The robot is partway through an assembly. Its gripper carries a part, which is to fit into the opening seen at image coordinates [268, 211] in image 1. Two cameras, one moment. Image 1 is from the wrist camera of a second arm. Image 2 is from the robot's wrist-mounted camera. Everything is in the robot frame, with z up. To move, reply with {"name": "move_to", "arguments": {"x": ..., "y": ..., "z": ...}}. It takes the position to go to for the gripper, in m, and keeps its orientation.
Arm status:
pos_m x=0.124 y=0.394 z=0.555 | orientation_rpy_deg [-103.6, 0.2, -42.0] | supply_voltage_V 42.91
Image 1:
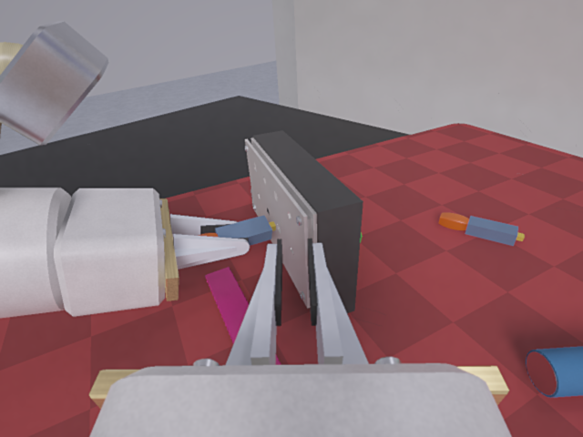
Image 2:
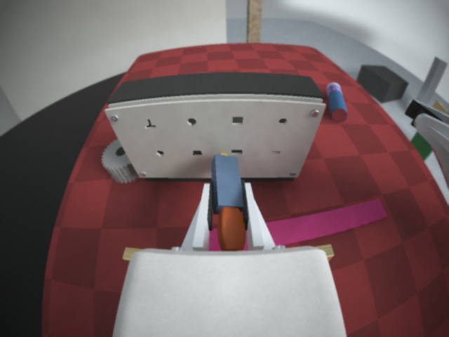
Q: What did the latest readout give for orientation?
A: [-103.6, 0.2, -42.0]
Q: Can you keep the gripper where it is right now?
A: {"name": "move_to", "arguments": {"x": 0.124, "y": 0.394, "z": 0.555}}
